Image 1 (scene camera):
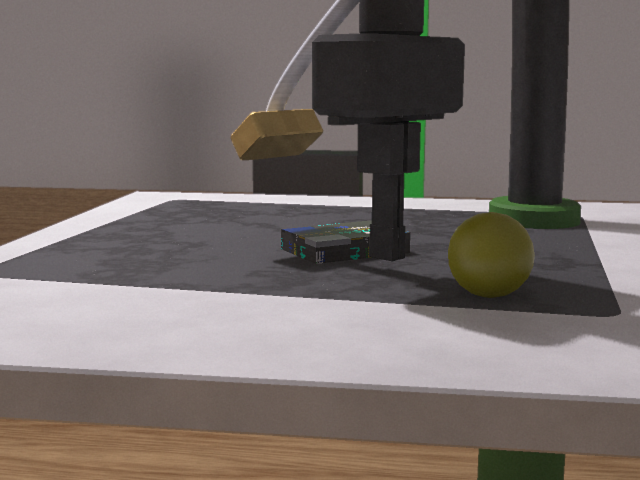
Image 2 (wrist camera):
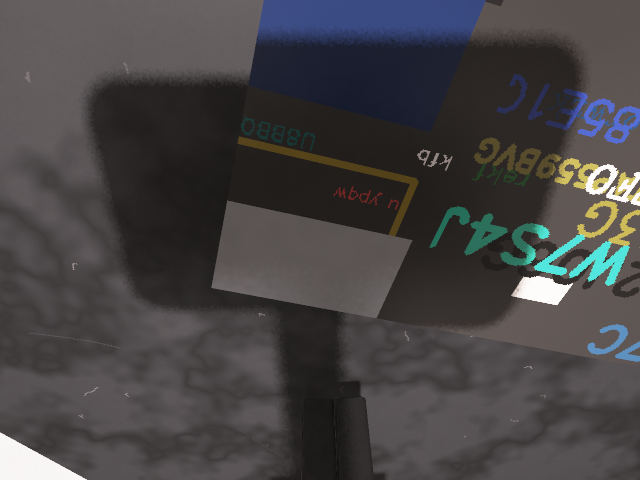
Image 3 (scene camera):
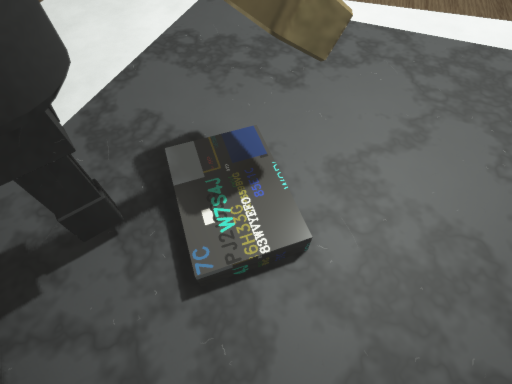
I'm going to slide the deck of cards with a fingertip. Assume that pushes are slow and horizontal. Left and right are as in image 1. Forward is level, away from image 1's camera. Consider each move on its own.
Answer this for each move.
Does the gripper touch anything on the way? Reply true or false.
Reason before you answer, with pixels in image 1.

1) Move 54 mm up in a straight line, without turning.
Path of the gripper's tip: [386, 257] to [388, 186]
Height above the table: 10 mm to 64 mm
Nothing is in the way.
Answer: false

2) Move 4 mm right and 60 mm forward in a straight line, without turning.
Path of the gripper's tip: [386, 257] to [386, 241]
Height above the table: 10 mm to 10 mm
After 38 mm, a finger hits the deck of cards at [381, 243].
Answer: true

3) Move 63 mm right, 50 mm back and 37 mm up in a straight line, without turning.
Path of the gripper's tip: [386, 257] to [484, 221]
Height above the table: 10 mm to 47 mm
After 63 mm, a finger hits the ball at [462, 235].
Answer: true

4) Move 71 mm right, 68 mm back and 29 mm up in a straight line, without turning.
Path of the gripper's tip: [386, 257] to [501, 237]
Height above the table: 10 mm to 40 mm
After 58 mm, a finger hits the ball at [456, 246].
Answer: true
